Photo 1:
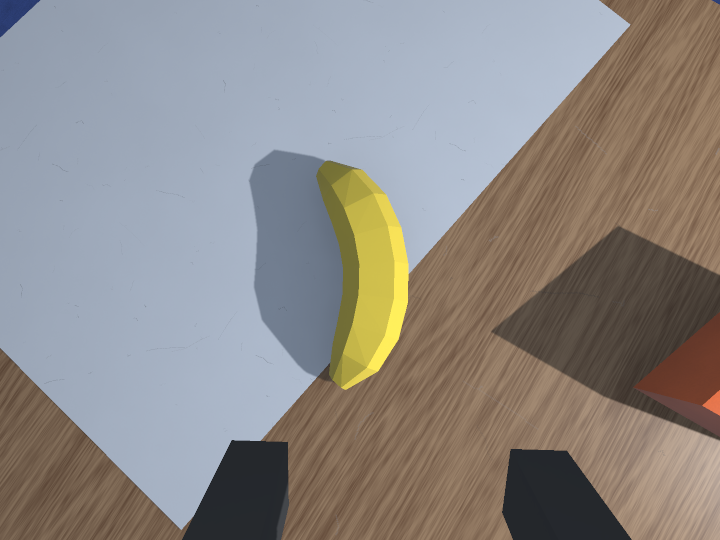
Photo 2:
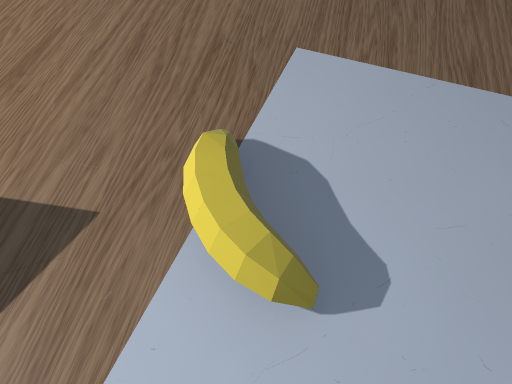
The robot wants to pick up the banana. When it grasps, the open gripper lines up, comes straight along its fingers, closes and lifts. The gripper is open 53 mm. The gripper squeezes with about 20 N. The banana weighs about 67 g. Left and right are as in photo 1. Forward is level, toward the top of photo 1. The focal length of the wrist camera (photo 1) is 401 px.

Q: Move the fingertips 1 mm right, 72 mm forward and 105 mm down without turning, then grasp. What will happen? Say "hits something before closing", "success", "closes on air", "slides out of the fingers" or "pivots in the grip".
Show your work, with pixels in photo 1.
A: Open fingertips: [330, 250] and [430, 253]
Their height above the table: 11 mm
Way in: clear.
The fingers overlap it by 23 mm from their tips.
Width at the pads: 36 mm
Once gripped, the pads press on it about 15° from head-on.
Weight: about 67 g
Center of mass: [365, 267]
The pads can hold that.
Answer: success
